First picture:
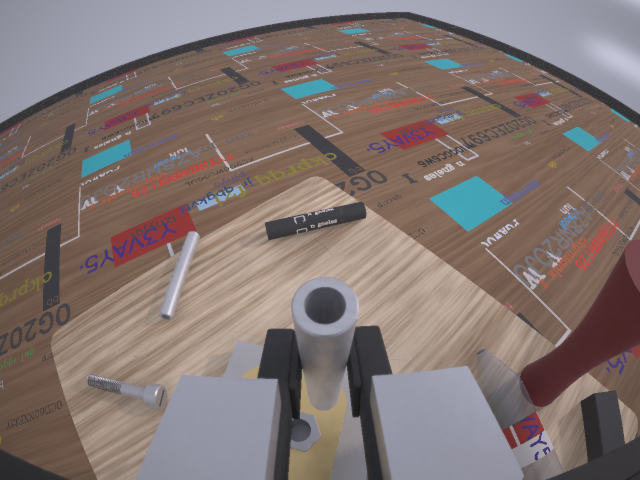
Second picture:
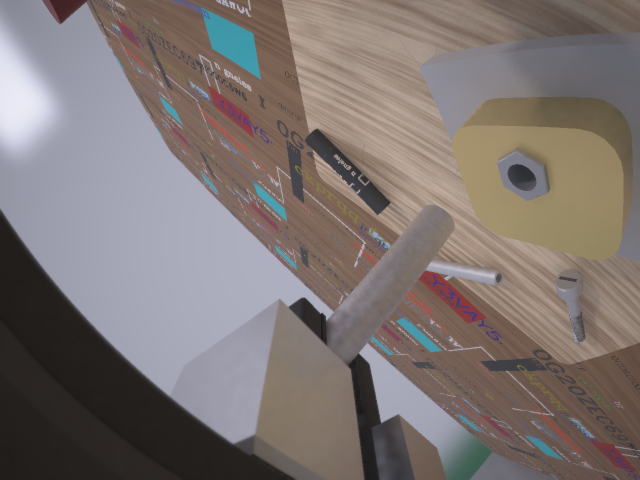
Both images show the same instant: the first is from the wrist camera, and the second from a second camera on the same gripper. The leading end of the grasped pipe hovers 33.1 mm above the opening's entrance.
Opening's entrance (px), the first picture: [298, 430]
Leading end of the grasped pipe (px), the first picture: [323, 396]
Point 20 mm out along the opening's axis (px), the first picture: [294, 420]
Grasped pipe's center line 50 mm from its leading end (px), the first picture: [324, 351]
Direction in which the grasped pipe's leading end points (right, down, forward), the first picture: [0.01, 0.60, 0.80]
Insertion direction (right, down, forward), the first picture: [0.02, 0.68, 0.74]
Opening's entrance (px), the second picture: [521, 177]
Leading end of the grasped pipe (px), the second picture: [438, 219]
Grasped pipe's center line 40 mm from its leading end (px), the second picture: [342, 337]
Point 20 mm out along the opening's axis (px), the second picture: [494, 219]
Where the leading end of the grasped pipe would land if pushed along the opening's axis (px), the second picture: [492, 151]
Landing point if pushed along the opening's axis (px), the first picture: [324, 417]
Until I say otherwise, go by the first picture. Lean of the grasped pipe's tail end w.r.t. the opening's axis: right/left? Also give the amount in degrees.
Right, 1°
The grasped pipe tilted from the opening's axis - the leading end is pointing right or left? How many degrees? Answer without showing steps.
Left, 1°
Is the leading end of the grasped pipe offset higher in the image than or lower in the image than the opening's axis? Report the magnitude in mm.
Higher, 6.1 mm
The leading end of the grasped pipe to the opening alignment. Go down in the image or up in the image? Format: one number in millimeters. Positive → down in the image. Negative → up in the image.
6.1
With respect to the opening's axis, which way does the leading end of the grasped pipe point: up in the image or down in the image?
Up
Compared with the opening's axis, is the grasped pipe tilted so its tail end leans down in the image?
Yes
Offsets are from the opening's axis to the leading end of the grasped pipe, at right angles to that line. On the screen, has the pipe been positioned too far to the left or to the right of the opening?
It has been positioned too far to the right.
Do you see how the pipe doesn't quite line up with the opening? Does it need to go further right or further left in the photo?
It needs to go further left.
